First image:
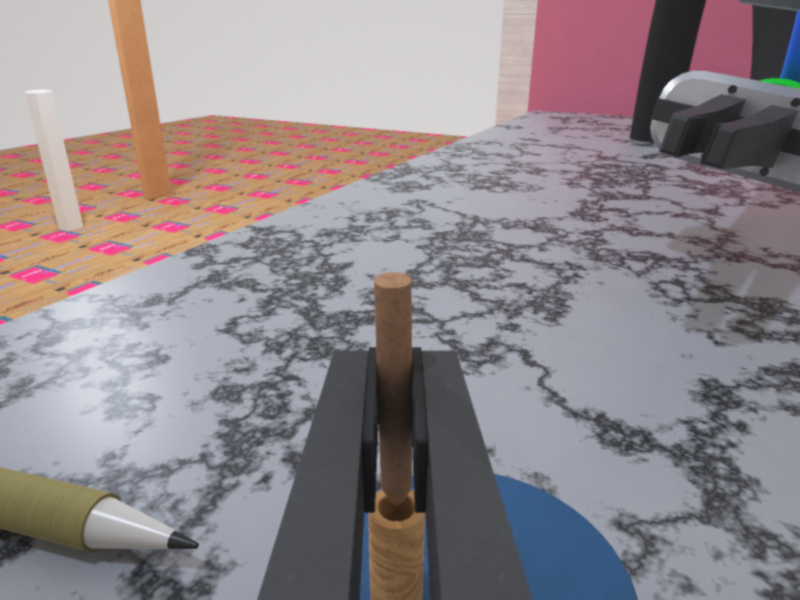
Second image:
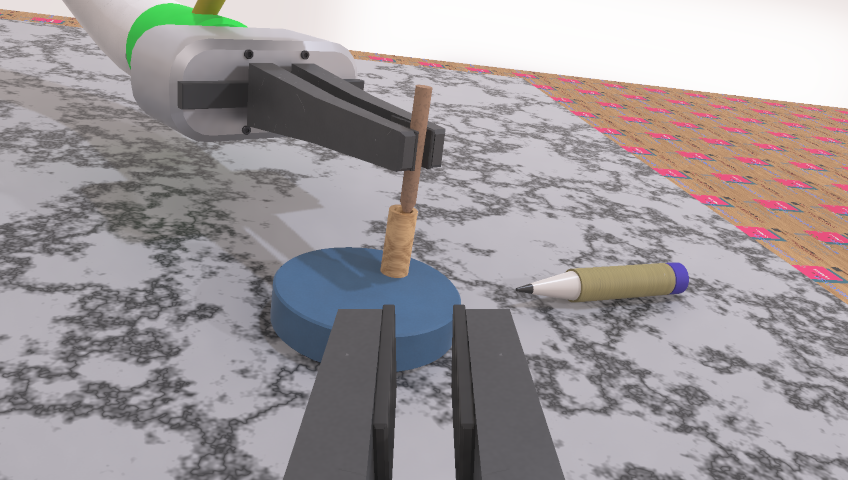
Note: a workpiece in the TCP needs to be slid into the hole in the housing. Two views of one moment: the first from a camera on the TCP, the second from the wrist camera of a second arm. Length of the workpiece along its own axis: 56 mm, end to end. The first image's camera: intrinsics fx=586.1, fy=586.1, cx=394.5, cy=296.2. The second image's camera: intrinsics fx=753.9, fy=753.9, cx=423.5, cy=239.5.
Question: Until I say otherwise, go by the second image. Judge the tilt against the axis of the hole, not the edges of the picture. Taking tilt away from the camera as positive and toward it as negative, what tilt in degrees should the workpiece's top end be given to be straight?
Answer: -2.0°
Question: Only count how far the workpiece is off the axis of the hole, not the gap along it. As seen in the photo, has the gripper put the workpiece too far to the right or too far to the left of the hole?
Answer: It has put it too far to the right.
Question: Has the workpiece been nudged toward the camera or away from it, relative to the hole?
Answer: Toward it
